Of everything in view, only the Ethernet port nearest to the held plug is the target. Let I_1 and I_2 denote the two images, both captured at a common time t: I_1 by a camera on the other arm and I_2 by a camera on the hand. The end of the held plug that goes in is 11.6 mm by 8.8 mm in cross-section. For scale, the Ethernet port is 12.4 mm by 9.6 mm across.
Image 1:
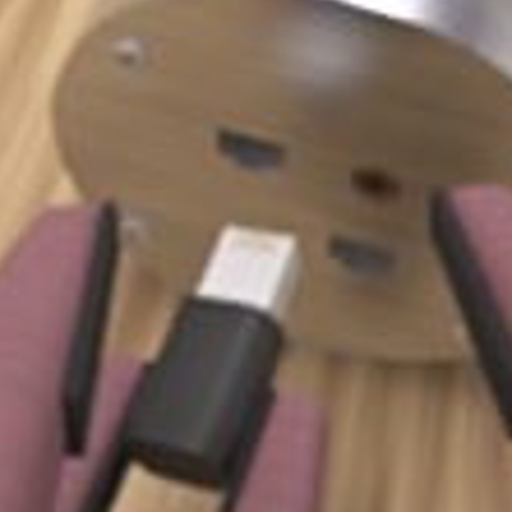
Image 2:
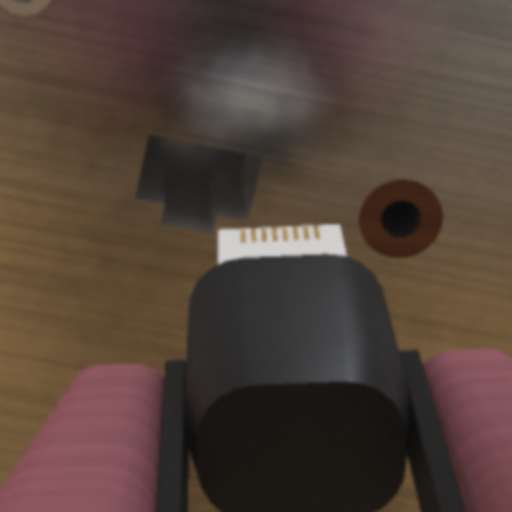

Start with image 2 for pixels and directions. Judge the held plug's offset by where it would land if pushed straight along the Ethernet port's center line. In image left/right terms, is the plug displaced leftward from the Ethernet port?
No
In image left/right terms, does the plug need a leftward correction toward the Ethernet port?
Yes
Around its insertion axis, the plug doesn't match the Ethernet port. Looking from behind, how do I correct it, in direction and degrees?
Clockwise by 15.4°
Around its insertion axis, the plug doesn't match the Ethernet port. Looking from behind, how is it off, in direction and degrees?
Counter-clockwise by 15.4°
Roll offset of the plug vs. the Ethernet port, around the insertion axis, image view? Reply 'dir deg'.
ccw 15.4
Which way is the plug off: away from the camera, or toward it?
away
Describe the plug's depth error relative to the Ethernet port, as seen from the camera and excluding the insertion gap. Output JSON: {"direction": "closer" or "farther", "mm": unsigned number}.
{"direction": "farther", "mm": 2.8}
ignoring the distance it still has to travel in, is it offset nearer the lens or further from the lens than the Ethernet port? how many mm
further from the lens, 2.8 mm
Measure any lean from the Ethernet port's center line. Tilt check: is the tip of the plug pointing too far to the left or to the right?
right
